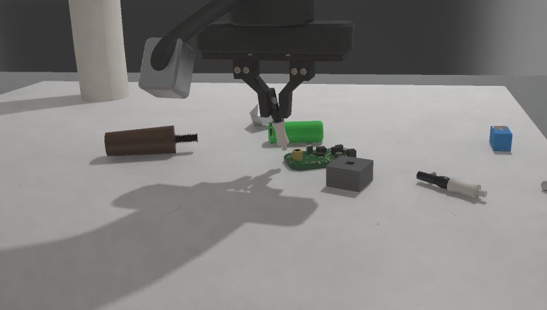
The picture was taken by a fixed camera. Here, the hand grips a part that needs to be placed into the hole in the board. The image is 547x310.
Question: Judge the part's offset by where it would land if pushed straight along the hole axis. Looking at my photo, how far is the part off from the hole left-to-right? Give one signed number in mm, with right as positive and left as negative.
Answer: -12 mm
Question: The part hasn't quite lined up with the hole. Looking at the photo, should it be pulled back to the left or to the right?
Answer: It should be pulled back to the right.
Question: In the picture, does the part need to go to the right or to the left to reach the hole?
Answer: It needs to go to the right.
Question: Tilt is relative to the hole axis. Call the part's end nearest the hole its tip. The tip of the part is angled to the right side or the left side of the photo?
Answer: It is angled to the right side.
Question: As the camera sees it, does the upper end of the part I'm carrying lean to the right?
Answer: No
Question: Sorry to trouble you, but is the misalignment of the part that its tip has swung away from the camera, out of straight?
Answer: Yes
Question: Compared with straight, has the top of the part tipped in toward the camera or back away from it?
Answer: It has tipped 8 degrees in toward the camera.
